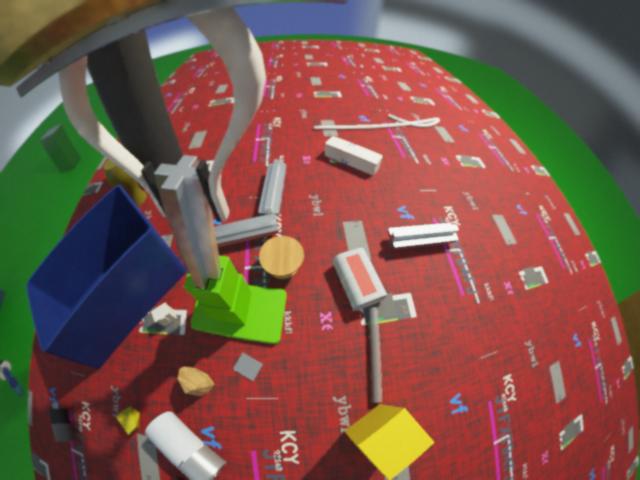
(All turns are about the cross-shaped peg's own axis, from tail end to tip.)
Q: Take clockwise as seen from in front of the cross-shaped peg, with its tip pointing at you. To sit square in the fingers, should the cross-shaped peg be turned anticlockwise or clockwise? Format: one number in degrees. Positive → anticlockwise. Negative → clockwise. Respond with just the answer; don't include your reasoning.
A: 3

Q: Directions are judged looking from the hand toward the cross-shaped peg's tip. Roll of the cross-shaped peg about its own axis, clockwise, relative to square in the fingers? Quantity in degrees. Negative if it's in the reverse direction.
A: -3

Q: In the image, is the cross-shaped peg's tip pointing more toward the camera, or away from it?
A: away
